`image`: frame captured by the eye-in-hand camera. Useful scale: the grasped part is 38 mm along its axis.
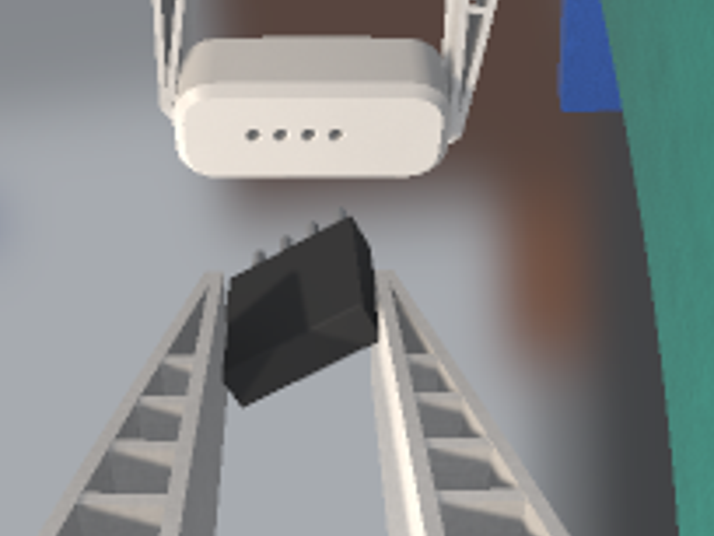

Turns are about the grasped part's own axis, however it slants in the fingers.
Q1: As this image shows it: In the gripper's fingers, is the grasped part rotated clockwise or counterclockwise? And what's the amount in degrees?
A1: counterclockwise, 29.7 deg
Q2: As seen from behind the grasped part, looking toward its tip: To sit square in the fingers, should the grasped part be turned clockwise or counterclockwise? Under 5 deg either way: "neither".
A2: clockwise
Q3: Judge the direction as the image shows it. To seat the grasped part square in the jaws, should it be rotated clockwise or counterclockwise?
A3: clockwise
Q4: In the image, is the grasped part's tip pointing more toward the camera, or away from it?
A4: away
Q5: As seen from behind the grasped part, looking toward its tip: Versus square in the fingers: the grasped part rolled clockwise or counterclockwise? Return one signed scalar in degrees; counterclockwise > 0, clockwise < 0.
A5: +29.7
